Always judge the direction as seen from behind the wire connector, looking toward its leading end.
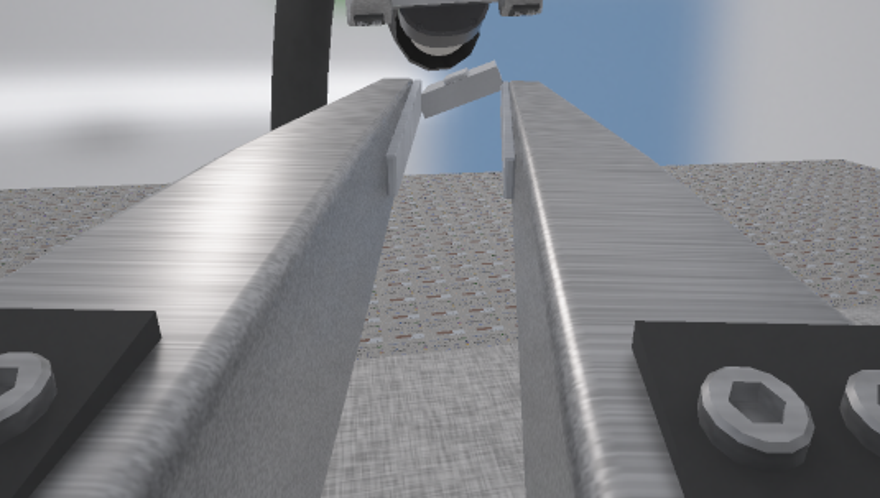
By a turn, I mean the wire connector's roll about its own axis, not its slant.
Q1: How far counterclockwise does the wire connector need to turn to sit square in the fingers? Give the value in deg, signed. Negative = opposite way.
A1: -22
